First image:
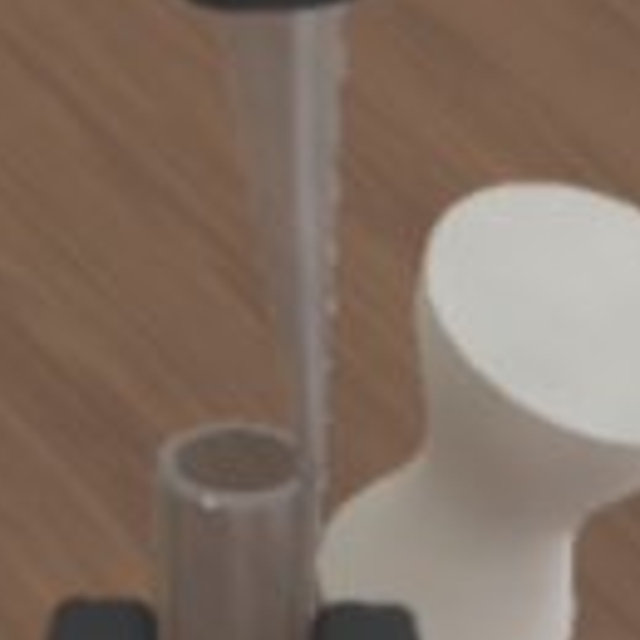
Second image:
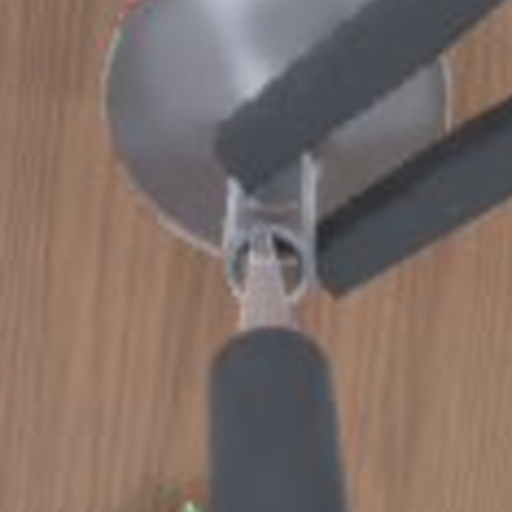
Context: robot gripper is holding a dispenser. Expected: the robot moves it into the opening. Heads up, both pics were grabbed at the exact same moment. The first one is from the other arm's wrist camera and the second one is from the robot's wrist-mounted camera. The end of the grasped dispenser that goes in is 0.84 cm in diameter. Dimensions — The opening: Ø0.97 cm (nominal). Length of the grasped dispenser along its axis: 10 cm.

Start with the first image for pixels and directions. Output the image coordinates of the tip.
(311,480)
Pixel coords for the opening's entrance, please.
(238,460)
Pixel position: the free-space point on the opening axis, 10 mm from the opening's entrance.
(241,340)
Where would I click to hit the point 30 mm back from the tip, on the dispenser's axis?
(286,89)
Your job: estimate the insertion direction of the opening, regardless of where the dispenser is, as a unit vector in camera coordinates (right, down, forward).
[-0.01, 0.84, 0.54]
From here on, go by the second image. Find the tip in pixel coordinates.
(260,226)
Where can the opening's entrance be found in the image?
(268,268)
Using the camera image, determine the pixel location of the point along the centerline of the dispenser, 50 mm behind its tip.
(273,441)
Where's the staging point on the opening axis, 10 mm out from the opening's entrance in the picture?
(266,300)
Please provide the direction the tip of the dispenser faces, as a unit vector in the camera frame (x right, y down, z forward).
[-0.01, -0.62, 0.79]
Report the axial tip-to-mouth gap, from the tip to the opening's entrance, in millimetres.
0.2 mm
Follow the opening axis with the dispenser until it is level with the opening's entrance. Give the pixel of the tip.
(260,225)
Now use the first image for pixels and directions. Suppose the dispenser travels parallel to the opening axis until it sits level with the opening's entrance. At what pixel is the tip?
(311,482)
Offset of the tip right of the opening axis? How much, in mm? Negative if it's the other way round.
5.5
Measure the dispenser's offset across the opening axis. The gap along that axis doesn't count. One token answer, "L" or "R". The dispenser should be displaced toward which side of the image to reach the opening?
L
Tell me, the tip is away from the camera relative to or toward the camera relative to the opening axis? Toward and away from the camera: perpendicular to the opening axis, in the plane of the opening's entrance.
toward
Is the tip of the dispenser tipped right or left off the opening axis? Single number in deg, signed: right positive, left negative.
5
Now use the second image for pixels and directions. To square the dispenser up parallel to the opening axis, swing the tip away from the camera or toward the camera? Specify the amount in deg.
away, 4°
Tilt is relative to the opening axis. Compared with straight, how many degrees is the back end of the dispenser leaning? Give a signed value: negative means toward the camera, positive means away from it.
+4°
